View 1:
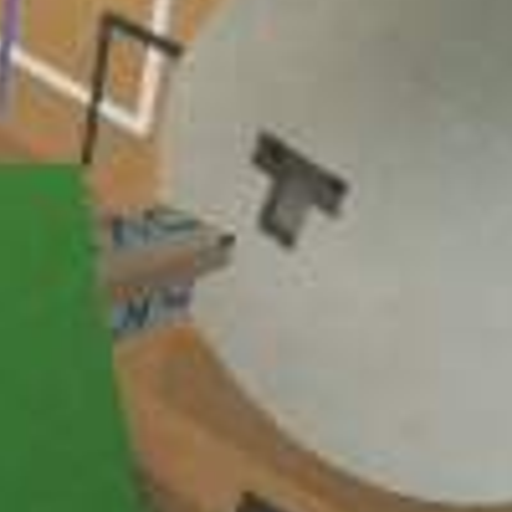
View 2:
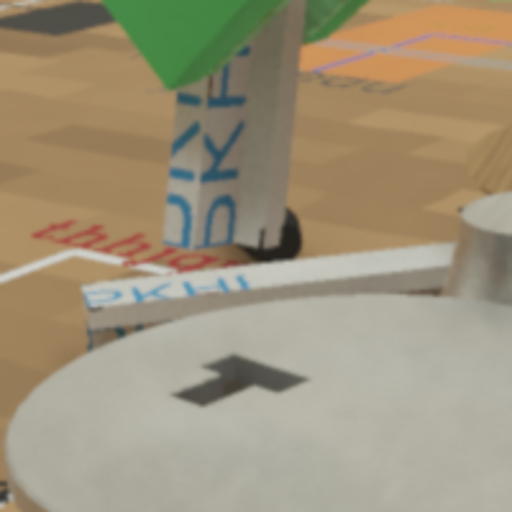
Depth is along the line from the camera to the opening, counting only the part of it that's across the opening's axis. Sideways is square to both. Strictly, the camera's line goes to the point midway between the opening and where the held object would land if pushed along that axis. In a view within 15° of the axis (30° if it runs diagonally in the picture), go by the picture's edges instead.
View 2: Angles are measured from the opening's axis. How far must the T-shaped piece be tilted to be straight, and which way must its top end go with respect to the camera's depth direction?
7 degrees, top end toward the camera
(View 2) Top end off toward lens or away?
away
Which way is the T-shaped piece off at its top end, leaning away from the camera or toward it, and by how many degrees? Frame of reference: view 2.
Away from the camera, 7°
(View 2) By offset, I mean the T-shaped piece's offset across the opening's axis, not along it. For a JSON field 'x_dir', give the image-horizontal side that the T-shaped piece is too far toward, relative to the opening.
left
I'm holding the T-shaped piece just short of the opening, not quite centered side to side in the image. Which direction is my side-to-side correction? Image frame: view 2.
Rightward.
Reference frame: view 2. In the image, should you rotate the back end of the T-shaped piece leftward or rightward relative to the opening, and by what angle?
Leftward, 8°
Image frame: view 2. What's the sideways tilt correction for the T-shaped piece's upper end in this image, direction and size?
Left, 8°
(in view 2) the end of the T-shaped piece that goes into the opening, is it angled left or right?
left
